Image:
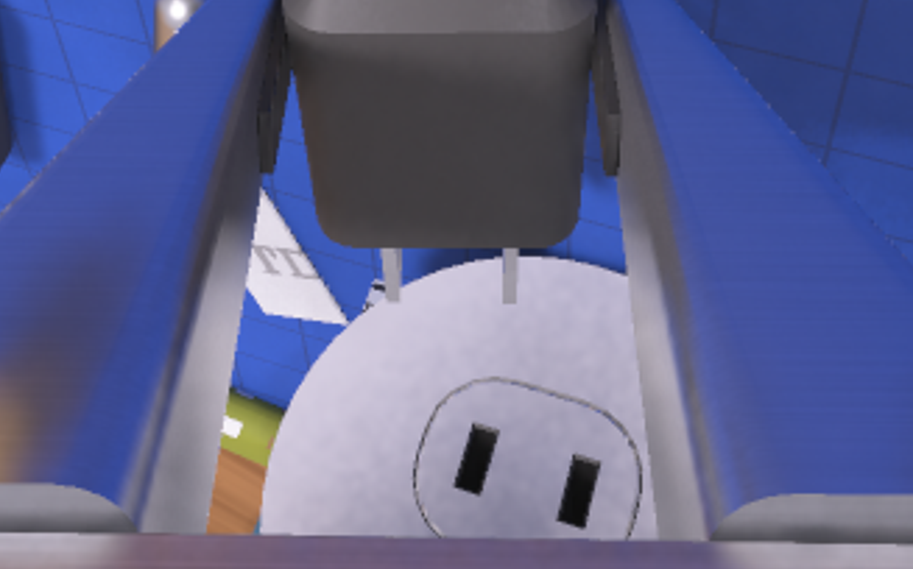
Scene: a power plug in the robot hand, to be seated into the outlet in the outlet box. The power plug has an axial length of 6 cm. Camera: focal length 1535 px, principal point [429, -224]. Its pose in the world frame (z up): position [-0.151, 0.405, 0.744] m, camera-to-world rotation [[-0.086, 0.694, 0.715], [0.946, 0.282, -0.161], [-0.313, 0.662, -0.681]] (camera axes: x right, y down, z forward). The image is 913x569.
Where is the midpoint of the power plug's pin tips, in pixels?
[451, 278]

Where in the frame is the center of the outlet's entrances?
[527, 474]

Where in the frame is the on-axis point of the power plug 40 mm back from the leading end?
[443, 72]

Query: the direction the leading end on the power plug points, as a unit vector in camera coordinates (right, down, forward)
[0.03, 0.71, 0.71]

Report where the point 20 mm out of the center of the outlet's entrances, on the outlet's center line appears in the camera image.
[529, 400]

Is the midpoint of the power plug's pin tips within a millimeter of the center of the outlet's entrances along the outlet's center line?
no

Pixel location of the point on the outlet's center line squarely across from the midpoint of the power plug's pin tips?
[530, 357]

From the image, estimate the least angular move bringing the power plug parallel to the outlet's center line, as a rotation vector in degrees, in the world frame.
[0, -1, 1]

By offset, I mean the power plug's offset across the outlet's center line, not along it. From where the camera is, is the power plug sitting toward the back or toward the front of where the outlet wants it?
back

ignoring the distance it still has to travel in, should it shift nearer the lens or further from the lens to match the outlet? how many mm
nearer the lens, 9.1 mm

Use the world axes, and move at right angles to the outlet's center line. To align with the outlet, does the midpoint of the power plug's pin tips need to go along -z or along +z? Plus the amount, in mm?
+z, 6.2 mm

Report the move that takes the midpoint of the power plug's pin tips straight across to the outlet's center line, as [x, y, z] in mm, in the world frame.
[-1.4, 10.6, 6.2]

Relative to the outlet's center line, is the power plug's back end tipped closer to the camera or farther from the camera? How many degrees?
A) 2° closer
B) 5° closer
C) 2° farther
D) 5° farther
A

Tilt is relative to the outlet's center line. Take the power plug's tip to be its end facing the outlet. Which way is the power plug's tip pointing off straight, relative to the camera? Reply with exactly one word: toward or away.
away

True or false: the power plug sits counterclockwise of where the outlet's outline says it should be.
True.

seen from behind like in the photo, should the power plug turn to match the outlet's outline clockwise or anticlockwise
clockwise

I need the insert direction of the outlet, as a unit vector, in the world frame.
[0.99, 0.13, 0.00]
